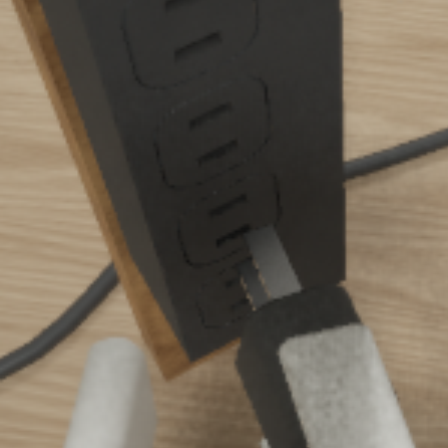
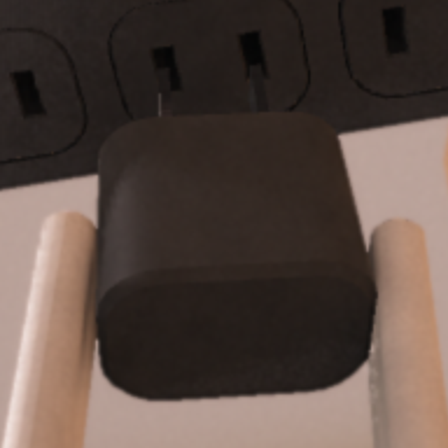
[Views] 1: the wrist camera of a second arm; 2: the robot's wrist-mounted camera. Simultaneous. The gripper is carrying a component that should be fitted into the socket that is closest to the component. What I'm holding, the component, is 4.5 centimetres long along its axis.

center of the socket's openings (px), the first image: [231, 221]
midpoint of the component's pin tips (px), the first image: [252, 244]
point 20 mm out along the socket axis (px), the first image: [278, 296]
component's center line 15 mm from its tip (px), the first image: [280, 307]
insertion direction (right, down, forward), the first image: [-0.53, -0.73, 0.44]
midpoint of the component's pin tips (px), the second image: [209, 82]
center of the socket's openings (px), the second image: [210, 63]
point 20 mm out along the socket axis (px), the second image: [211, 142]
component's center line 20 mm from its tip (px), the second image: [220, 181]
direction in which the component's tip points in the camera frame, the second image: [-0.09, -0.57, 0.82]
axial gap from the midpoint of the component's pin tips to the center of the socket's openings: 7 mm
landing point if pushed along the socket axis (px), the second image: [208, 56]
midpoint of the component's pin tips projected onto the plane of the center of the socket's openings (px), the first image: [236, 218]
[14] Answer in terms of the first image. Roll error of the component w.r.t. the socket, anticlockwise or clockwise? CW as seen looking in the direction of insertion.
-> clockwise
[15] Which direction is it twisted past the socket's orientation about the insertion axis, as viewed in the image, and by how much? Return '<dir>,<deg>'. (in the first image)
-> clockwise,11
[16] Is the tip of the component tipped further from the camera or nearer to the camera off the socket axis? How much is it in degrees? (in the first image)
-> 1° nearer
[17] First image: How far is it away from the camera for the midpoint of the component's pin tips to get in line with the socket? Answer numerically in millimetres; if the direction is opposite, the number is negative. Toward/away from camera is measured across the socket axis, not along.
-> 0
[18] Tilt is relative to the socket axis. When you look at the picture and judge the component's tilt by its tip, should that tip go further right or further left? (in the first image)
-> The tip should go further left.
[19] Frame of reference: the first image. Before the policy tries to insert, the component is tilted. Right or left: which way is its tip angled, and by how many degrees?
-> Right, 7 degrees
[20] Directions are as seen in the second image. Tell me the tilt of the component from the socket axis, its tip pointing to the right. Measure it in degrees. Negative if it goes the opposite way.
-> -3
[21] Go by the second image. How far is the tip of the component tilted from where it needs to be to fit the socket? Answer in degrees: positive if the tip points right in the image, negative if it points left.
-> -3°
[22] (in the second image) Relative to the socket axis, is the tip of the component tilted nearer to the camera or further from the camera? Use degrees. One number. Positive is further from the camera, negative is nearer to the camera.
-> -6
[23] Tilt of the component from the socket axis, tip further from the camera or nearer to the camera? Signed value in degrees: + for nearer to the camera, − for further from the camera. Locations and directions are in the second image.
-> 6
